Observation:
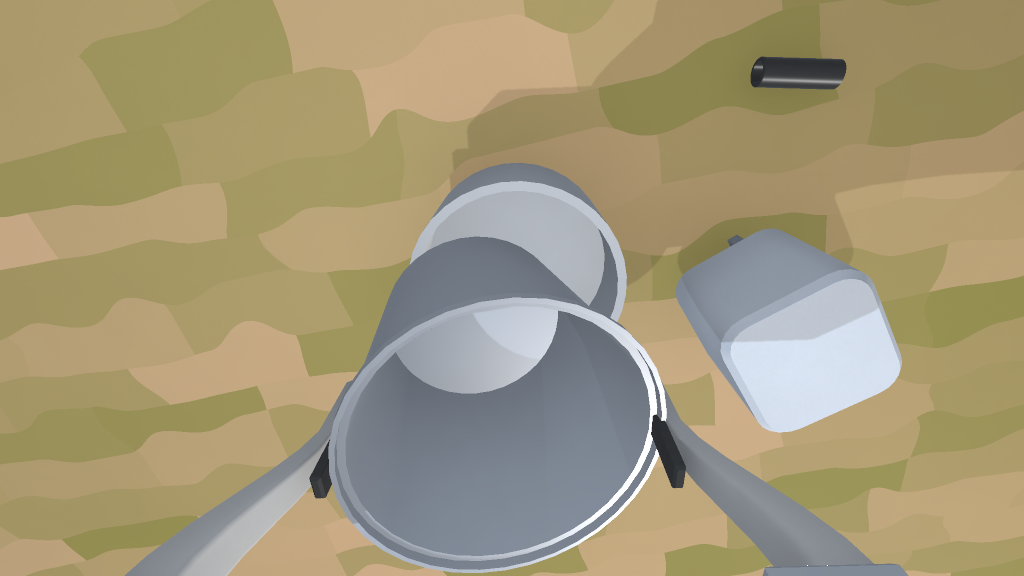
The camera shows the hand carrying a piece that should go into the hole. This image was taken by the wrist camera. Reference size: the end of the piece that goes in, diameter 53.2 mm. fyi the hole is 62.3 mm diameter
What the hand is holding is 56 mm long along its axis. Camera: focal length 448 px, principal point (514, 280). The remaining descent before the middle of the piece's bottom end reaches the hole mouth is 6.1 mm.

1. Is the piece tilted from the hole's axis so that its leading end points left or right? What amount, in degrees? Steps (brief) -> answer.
Leading end at (476, 320)
50 mm back along its center line: (503, 431)
If it were straight, that would be at (456, 437)
The difference has a component of 46.6 px right
At about 4.95 px/mm, that's 46.6 / 4.95 = 9.4 mm
Its back end leans asin(9.4 / 50) = 11° that way, so its leading end points left
Final answer: 11° left
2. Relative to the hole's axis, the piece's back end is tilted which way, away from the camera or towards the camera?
towards
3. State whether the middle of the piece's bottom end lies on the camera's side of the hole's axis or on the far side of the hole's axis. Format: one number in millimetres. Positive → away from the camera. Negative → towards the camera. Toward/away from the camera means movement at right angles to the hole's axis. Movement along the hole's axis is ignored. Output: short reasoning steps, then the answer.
Leading end at (476, 320), hole at (517, 291)
Gap along the axis ≈ 6.1 mm
Pushed straight in, it lands at (477, 311)
Its miss has a component of 24.1 px away from the camera
Scale that way ≈ 2.88 px/mm
Offset = 24.1 / 2.88 = 8.4 mm
Final answer: 8.4
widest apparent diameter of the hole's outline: 200 px
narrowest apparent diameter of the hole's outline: 183 px
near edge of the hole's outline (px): (527, 191)
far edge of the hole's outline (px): (508, 374)
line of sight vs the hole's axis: 24°
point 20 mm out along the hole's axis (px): (517, 321)
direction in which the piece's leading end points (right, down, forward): [-0.19, -0.37, 0.91]
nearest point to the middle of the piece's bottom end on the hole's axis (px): (517, 299)
